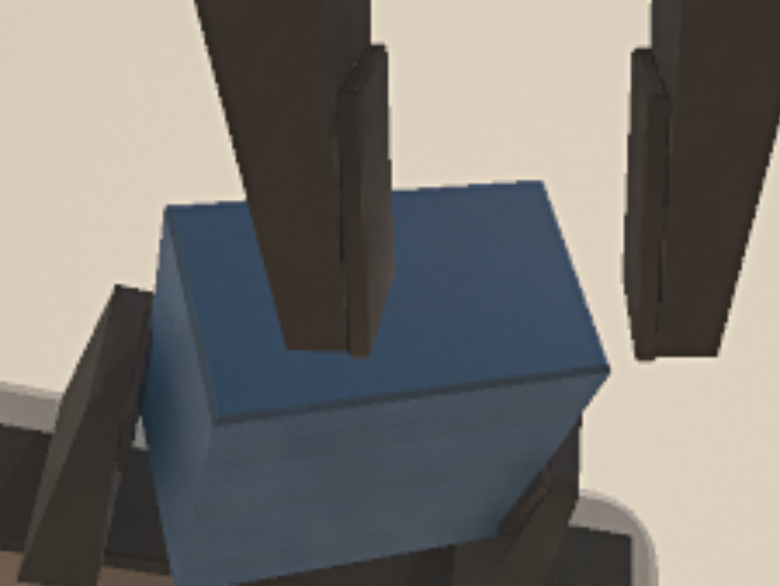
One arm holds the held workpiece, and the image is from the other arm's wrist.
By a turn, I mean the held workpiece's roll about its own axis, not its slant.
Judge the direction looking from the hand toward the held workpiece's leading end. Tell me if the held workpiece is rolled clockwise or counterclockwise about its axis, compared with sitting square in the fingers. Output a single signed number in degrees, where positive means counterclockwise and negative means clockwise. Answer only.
-20.1
